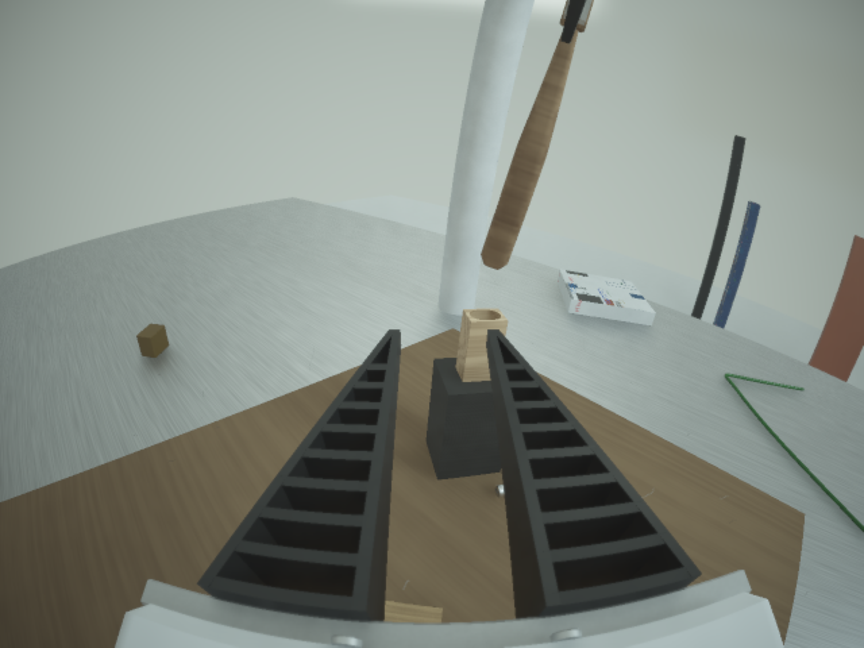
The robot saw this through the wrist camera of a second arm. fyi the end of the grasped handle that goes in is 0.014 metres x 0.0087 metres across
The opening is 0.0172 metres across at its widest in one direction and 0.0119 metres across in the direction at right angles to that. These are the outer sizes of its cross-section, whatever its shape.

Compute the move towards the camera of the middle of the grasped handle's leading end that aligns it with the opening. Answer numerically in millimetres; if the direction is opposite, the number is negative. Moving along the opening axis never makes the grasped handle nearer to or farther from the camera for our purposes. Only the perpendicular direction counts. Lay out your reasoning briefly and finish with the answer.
Lower end at (491, 266), opening at (485, 314)
Gap along the axis ≈ 29.1 mm
Pushed straight in, it lands at (483, 319)
Its miss has a component of 4.8 px towards the camera
Scale that way ≈ 0.81 px/mm
Offset = 4.8 / 0.81 = 5.9 mm
So: -5.9
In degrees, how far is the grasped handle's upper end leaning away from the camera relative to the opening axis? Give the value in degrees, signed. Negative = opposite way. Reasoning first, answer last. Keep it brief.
If it were straight, the grasped handle would be seen about 72° from end-on
It's seen about 68° from end-on
Its upper end leans 72 - 68 = 4° towards the camera, so its lower end points away from the camera
So: -4
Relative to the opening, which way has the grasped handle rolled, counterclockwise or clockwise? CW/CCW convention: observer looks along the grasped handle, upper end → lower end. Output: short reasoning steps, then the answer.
Across its lower end, its midline runs from (483, 263) to (499, 269)
Matched to the opening, that would run from (483, 264) to (499, 267)
So it's rolled about 27° clockwise
So: clockwise
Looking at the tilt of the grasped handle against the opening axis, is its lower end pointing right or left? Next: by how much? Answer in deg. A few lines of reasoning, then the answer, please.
Lower end at (491, 266)
50 mm back along its center line: (525, 169)
If it were straight, that would be at (504, 163)
The difference has a component of 21.0 px right
At about 2.22 px/mm, that's 21.0 / 2.22 = 9.5 mm
Its upper end leans asin(9.5 / 50) = 11° that way, so its lower end points left
So: left, 11°
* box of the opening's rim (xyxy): [469, 309, 501, 320]
